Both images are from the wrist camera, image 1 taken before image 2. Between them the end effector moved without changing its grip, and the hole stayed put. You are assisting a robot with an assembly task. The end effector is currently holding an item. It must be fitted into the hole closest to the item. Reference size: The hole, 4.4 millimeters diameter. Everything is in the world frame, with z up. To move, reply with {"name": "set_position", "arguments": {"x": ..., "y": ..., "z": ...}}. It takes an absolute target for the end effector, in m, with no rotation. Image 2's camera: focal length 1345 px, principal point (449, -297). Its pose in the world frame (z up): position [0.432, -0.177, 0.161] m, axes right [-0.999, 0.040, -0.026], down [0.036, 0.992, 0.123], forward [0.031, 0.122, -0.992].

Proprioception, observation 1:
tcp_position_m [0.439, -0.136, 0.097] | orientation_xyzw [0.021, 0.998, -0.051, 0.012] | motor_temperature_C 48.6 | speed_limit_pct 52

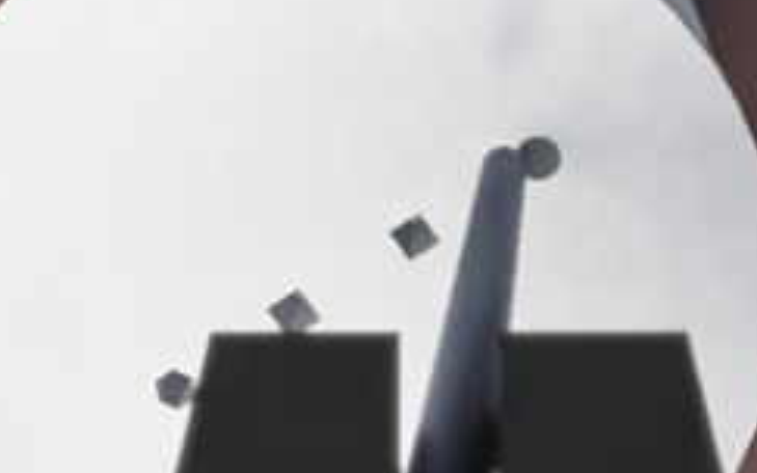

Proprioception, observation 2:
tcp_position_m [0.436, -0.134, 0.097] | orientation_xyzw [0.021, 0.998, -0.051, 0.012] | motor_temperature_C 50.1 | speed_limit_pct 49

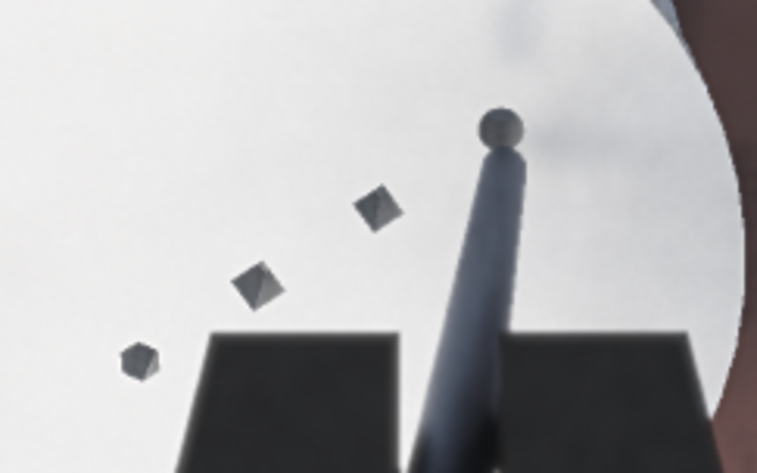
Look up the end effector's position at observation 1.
[0.439, -0.136, 0.097]
